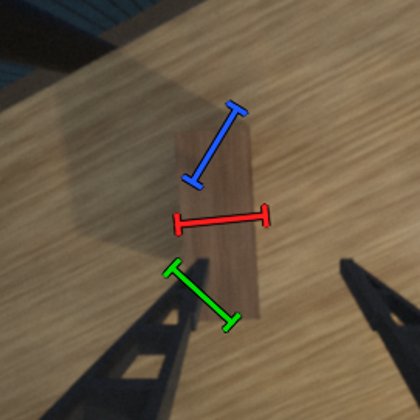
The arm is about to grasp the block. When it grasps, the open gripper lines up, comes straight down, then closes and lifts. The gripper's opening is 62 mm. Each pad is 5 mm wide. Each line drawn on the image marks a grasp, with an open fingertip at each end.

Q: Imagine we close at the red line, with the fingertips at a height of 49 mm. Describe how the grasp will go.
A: It's held firmly, and lifts cleanly.
